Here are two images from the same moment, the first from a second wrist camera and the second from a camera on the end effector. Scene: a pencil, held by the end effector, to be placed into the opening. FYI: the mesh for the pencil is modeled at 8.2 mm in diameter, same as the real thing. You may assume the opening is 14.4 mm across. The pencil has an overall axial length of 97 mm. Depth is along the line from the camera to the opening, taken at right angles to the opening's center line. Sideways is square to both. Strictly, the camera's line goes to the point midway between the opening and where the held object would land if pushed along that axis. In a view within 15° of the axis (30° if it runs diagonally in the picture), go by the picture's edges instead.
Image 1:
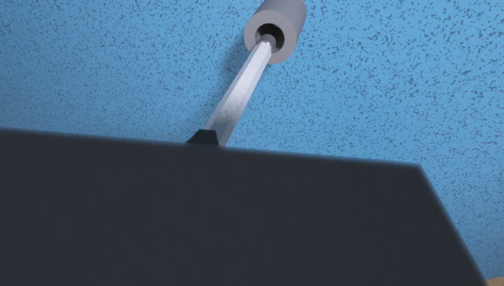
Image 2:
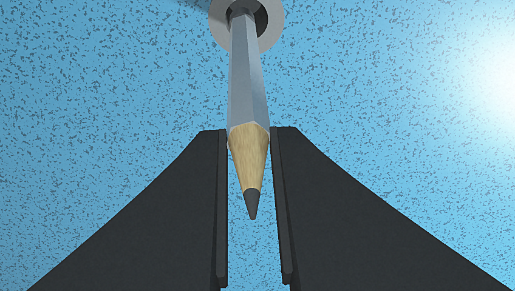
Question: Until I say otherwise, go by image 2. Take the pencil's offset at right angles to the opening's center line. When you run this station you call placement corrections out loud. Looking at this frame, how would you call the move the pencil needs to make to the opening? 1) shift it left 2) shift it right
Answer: 2

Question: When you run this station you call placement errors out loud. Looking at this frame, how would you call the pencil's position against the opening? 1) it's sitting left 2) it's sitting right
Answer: 1
